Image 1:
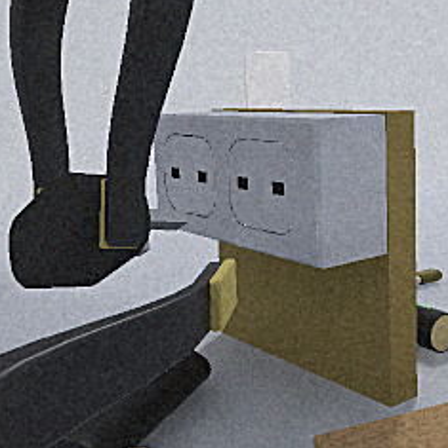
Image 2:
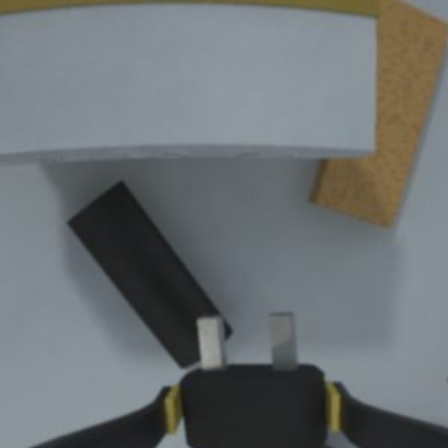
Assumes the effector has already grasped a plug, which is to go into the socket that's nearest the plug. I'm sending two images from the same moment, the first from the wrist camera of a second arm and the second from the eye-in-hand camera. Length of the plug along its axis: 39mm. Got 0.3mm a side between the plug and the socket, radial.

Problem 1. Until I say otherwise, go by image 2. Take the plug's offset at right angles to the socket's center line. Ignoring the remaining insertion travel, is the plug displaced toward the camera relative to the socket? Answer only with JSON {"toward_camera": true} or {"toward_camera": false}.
{"toward_camera": false}

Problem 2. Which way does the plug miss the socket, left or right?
right

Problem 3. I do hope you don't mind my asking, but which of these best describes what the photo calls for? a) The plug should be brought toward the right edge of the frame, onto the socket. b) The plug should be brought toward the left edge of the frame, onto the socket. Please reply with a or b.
b

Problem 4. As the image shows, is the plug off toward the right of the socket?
Yes

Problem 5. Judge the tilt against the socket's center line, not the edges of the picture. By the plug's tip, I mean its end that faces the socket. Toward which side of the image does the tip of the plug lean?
Left

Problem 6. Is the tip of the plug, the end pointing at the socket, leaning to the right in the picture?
No

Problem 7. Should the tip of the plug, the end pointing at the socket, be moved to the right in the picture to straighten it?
Yes

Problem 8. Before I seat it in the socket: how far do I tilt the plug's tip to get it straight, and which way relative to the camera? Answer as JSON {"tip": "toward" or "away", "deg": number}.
{"tip": "toward", "deg": 10}
